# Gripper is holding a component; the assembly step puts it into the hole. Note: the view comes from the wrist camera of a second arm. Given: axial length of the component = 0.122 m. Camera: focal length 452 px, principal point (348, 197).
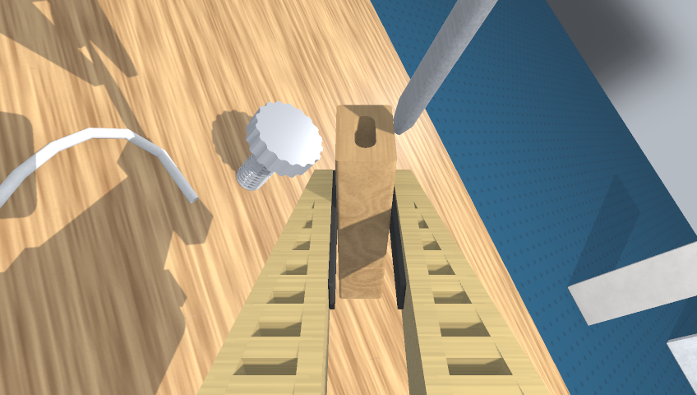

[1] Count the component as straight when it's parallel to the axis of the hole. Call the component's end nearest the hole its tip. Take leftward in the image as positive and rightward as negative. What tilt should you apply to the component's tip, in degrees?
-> -20.0°

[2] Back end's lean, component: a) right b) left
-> a

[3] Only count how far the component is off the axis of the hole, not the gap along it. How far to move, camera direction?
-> 2 mm toward the camera.

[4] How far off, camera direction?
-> 2 mm too far from the camera.

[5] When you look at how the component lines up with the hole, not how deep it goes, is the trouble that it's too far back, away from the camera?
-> Yes

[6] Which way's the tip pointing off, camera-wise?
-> Away from the camera.

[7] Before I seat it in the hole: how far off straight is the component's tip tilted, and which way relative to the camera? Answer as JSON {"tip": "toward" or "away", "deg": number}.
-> {"tip": "away", "deg": 4.9}

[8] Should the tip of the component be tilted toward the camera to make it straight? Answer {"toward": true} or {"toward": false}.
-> {"toward": true}

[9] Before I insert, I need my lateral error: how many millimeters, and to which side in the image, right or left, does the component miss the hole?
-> 6 mm, right

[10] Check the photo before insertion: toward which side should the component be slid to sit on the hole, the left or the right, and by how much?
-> The left, 6 mm

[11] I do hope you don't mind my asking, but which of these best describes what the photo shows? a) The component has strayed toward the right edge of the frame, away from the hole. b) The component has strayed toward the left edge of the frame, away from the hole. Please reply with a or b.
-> a
